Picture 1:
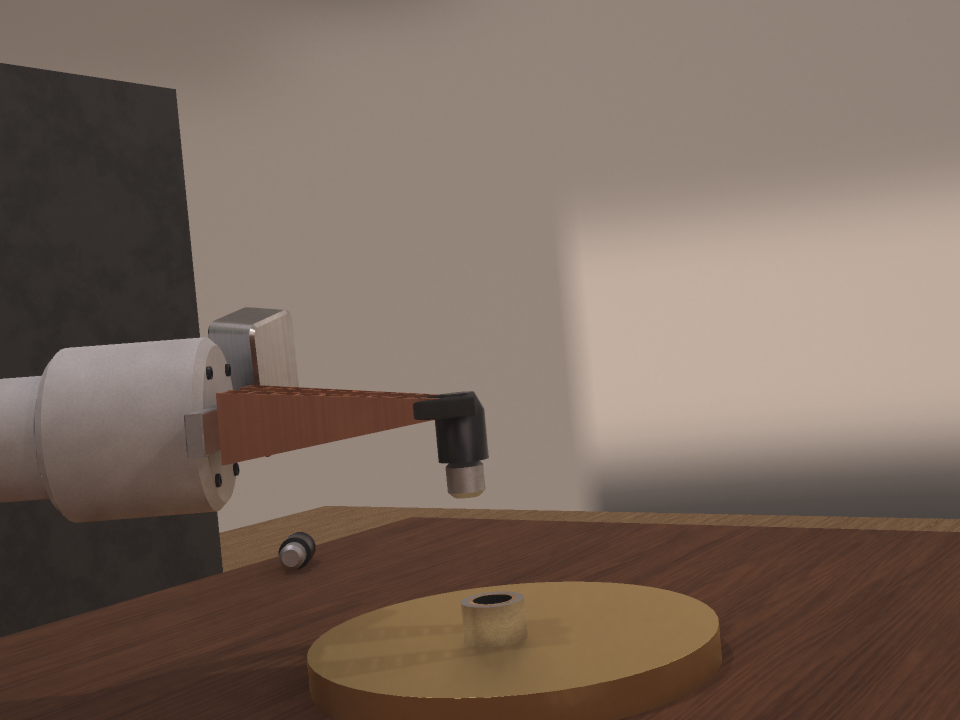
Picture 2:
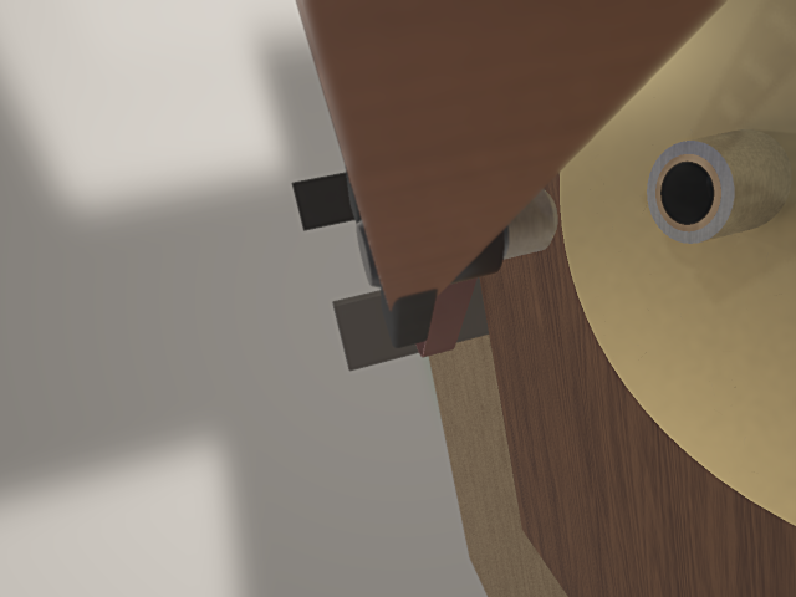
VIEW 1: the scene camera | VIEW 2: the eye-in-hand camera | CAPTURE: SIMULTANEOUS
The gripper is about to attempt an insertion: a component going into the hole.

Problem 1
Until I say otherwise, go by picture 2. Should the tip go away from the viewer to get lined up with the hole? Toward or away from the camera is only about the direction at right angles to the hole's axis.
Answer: yes
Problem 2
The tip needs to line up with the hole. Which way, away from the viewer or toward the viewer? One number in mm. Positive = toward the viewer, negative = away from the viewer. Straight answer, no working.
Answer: -5
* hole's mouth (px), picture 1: (492, 599)
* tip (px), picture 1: (467, 496)
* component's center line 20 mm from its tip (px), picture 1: (462, 444)
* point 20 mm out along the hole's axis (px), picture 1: (487, 547)
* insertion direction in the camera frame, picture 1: [0.09, 1.00, 0.02]
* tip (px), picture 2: (544, 214)
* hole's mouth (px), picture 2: (685, 193)
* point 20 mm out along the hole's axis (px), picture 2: (612, 210)
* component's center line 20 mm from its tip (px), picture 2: (456, 234)
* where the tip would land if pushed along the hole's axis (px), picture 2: (704, 178)
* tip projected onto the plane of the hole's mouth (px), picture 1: (476, 600)
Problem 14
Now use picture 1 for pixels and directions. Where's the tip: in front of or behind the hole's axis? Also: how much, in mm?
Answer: 1 mm behind
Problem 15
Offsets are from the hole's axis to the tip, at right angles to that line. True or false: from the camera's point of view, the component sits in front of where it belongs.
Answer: False
